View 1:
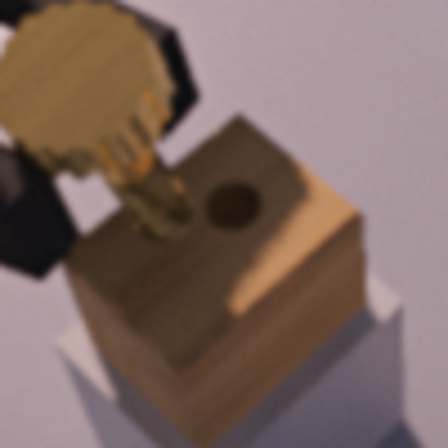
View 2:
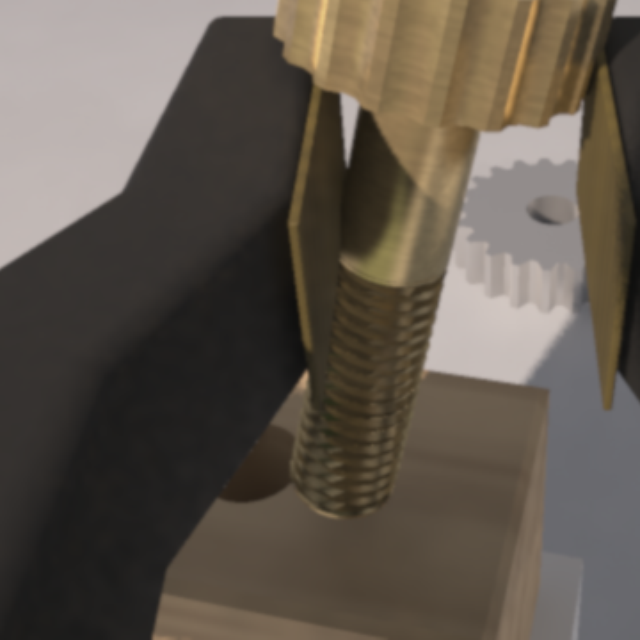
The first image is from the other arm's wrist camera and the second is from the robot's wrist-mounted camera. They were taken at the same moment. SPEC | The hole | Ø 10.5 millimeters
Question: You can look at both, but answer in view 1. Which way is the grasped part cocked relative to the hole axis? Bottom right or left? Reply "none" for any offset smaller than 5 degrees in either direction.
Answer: Right

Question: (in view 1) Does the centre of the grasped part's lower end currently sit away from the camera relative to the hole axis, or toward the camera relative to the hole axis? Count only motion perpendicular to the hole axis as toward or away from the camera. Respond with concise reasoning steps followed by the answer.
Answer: View 1: bottom at (164, 216), hole at (233, 205)
View 2: bottom at (342, 479), hole at (250, 461)
Let g be the gap along the axis, d the offset away from view 1's camera, and s the offset to the right in view 1
s ≈ -12.0 mm
In view 1 it looks 0.6 mm out along the axis: 0.55 g + 0.84 d + 0.04 s = 0.6
In view 2 it looks -3.2 mm out along the axis: 0.7 g - 0.38 d + 0.6 s = -3.2
Solving: g = 4.7 mm, d = -1.8 mm
Final answer: Toward

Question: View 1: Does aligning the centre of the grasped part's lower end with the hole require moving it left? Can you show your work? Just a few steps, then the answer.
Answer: Bottom at (164, 216), hole at (233, 205)
Gap along the axis ≈ 4.8 mm
Pushed straight in, it lands at (168, 230)
Its miss has a component of 68.8 px left
Scale that way ≈ 5.74 px/mm
Offset = 68.8 / 5.74 = 12.0 mm
Final answer: No

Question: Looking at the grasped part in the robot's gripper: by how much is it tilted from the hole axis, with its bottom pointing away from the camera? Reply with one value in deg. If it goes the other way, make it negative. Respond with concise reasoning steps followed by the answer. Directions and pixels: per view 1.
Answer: Bottom at (164, 216)
50 mm back along its center line: (79, 88)
If it were straight, that would be at (116, 31)
The difference has a component of 42.4 px toward the camera
At about 5.35 px/mm, that's 42.4 / 5.35 = 7.9 mm
Its top leans asin(7.9 / 50) = 9° that way, so its bottom points away from the camera
Final answer: 9

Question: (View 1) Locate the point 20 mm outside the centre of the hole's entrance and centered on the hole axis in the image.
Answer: (221, 140)

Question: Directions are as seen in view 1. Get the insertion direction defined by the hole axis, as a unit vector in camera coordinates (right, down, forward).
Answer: [0.01, 0.63, 0.78]

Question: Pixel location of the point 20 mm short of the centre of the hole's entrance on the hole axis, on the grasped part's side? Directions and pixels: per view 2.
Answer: (230, 303)

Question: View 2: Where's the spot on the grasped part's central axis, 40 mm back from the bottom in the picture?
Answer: (423, 104)

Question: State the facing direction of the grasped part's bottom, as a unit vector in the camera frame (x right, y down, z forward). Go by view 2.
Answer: [-0.20, 0.87, 0.45]

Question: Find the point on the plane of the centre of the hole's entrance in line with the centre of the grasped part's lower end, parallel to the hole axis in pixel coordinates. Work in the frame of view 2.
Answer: (344, 515)
